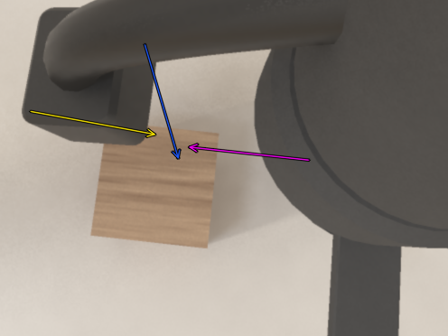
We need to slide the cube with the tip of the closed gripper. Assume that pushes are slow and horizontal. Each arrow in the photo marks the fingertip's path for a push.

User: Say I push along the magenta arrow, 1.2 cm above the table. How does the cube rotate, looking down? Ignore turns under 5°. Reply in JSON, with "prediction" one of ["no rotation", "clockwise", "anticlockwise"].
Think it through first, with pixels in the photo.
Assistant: The push goes from [308, 160] to [189, 147].
In the photo, it goes mostly left.
The center of mass is at [159, 188].
The push's line passes above the center of mass.
Pushing left, above the center of mass, turns it counterclockwise.
Answer: {"prediction": "anticlockwise"}
